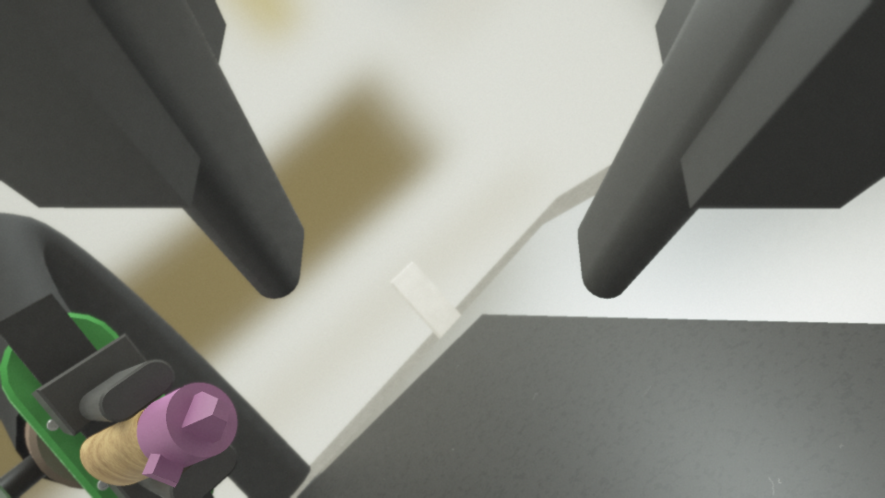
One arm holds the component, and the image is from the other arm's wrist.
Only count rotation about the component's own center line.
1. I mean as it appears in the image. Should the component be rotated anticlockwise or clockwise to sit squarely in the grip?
clockwise
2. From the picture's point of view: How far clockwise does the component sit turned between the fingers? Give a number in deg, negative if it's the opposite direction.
-26
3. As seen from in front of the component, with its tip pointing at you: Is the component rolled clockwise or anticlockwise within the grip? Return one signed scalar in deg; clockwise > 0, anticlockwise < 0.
-26
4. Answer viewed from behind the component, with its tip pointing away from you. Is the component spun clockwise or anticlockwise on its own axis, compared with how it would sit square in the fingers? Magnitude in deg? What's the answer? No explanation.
clockwise, 26°
